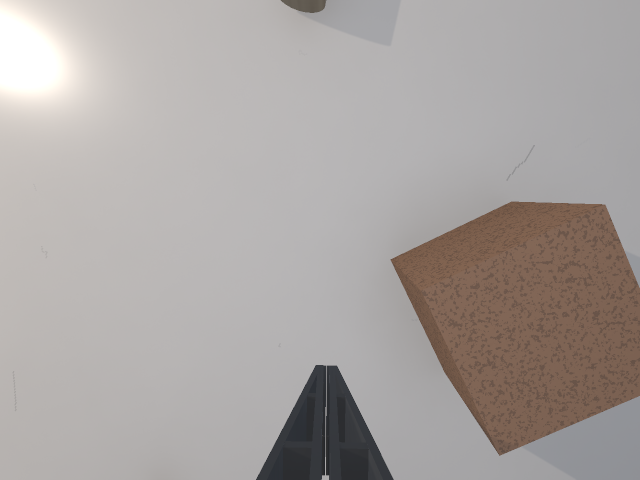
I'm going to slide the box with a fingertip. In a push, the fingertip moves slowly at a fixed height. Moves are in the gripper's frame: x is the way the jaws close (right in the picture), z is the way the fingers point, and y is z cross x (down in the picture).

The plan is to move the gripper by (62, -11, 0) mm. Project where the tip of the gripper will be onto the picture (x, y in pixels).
(496, 354)

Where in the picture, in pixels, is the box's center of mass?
(506, 308)

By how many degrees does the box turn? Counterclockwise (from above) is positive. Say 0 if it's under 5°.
6
